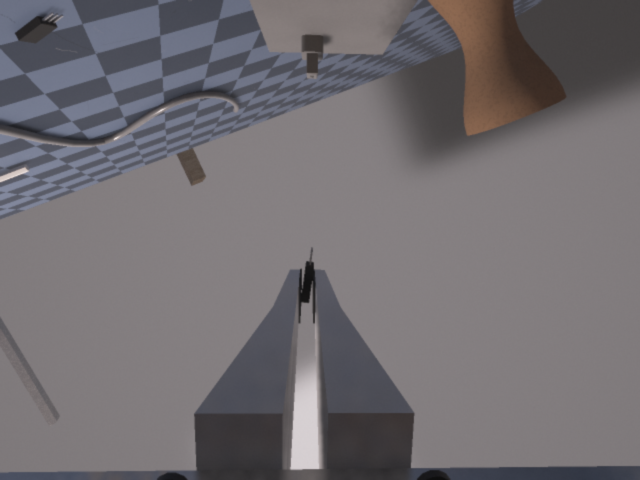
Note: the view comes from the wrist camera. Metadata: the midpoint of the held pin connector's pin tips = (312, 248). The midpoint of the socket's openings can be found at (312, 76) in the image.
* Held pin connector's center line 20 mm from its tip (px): (305, 293)
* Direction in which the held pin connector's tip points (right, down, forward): [0.14, -0.98, -0.15]
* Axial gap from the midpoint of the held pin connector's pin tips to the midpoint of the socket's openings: 69.5 mm
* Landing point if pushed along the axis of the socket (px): (313, 76)
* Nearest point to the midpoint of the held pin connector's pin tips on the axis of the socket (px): (310, 248)
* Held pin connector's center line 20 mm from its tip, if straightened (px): (311, 293)
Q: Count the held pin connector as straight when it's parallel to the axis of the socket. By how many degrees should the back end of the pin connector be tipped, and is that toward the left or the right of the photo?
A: 7.2°, toward the right.
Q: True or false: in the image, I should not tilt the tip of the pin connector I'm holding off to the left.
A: False
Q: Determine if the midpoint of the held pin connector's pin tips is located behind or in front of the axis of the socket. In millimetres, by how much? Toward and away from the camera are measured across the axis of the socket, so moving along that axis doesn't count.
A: Behind, 0.6 mm
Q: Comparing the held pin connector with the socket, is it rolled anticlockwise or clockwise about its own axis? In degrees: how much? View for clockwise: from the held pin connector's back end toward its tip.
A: Hard to tell from this view: probably between 18.0° clockwise and 16.0° anticlockwise. I'd look again from closer, or from another side.
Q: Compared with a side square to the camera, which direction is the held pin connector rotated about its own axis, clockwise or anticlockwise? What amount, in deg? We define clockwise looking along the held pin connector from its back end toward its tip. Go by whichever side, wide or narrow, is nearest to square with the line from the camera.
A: Hard to tell from this view: somewhere between 8.0° clockwise and 26.0° anticlockwise. I'd look again from closer, or from another side.
